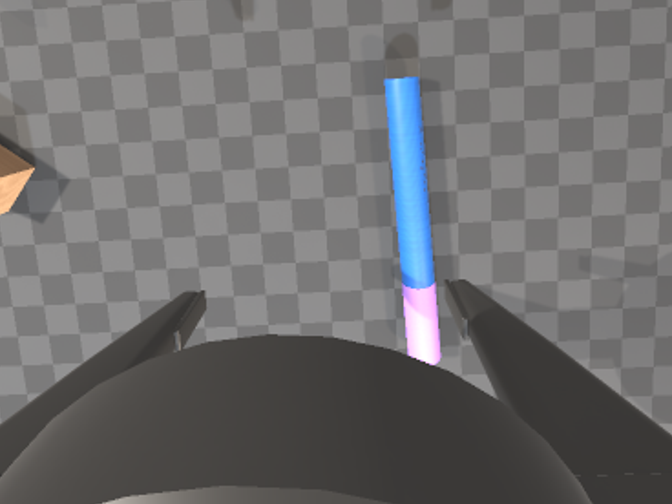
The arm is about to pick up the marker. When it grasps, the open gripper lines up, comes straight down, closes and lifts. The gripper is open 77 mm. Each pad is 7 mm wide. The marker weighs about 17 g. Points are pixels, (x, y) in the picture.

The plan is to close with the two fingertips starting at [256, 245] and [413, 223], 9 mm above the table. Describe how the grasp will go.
A finger hits the marker on the way in.
